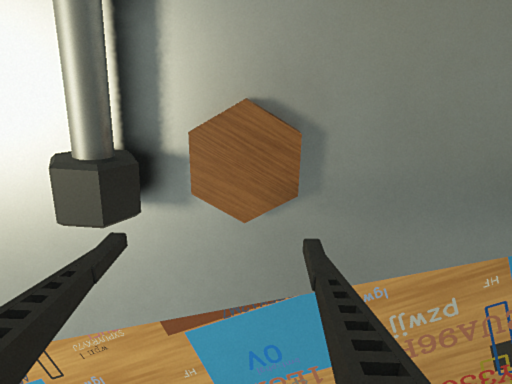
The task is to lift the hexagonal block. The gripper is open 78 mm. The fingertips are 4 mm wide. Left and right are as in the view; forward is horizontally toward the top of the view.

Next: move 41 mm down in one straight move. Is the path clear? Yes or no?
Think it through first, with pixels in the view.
Path of the gripper's tip: (214, 242) to (224, 208)
Height above the table: 92 mm to 51 mm
Nothing is in the way.
Answer: Yes
